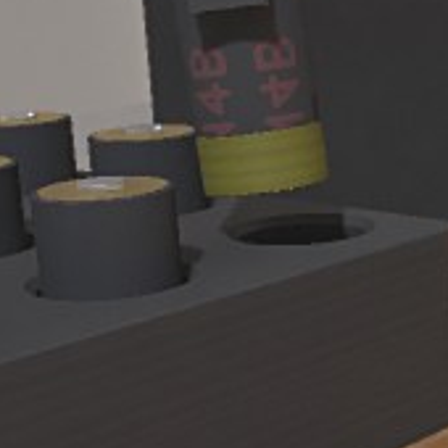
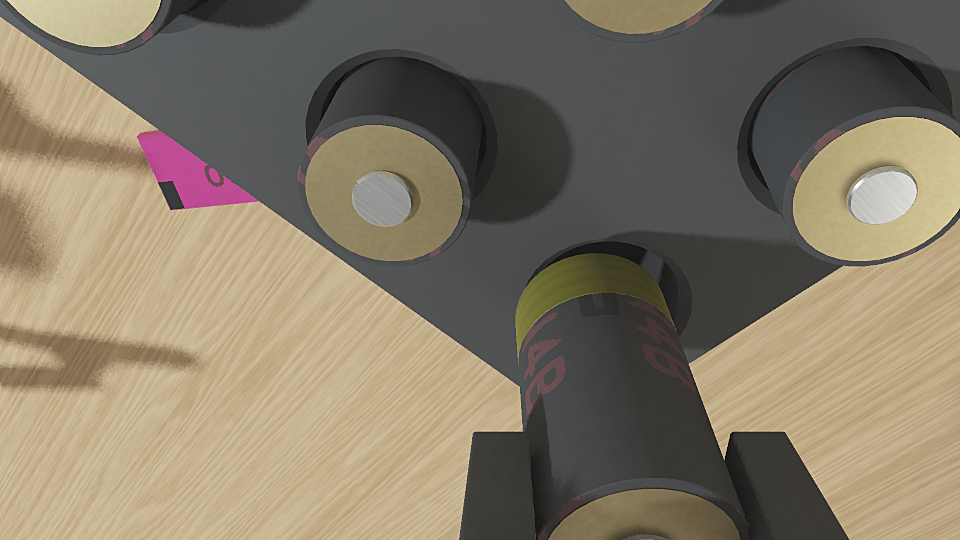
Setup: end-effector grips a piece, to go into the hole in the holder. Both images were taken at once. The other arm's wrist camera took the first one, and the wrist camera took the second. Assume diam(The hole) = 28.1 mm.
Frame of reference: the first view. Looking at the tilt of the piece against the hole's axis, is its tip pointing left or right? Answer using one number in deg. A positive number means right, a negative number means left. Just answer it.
+5

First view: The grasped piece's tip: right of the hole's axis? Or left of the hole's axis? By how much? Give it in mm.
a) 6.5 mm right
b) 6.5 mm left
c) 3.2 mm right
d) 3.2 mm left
b

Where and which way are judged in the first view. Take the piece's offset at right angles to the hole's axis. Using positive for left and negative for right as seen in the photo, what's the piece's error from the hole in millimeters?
+6.5 mm

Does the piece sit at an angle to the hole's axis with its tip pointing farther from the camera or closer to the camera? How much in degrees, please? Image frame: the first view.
4 degrees closer

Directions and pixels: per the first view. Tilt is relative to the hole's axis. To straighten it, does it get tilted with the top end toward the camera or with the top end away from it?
Top toward

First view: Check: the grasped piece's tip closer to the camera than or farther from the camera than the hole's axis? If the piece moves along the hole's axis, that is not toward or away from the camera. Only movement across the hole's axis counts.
Closer

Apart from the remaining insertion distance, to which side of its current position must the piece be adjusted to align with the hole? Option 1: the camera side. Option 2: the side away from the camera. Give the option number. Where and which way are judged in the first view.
2
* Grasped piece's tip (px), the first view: [267, 187]
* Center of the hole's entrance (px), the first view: [301, 228]
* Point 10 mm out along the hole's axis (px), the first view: [298, 182]
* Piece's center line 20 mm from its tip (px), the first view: [252, 91]
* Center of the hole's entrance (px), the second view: [605, 308]
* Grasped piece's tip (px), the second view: [589, 316]
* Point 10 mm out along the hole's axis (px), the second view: [609, 343]
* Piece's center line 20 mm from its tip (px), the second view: [605, 391]
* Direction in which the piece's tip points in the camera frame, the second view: [0.00, -0.52, 0.85]
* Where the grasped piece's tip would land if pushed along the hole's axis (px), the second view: [587, 281]
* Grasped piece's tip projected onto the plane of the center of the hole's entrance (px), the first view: [270, 233]
